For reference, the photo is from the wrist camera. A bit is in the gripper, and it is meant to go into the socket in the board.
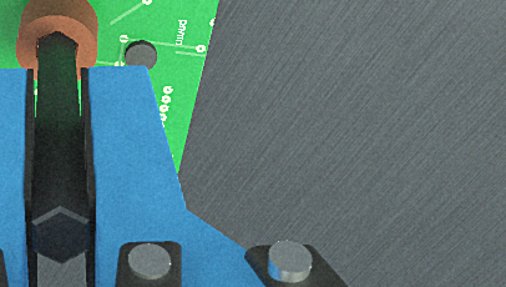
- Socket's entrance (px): (56, 51)
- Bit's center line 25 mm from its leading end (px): (57, 95)
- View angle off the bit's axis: 18°
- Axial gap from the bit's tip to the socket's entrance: 1 mm
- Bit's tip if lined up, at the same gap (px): (56, 53)
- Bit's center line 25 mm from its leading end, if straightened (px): (48, 125)
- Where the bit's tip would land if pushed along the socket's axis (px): (56, 46)
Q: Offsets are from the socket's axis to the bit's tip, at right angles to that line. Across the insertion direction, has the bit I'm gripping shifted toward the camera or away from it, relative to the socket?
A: It has shifted toward the camera.
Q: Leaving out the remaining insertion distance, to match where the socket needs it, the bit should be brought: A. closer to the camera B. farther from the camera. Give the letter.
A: B
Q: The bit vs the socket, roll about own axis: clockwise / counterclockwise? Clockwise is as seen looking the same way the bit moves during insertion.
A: Counterclockwise
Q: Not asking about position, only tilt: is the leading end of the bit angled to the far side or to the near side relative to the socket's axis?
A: Far side
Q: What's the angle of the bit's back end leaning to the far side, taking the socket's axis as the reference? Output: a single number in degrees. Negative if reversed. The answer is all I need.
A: -14
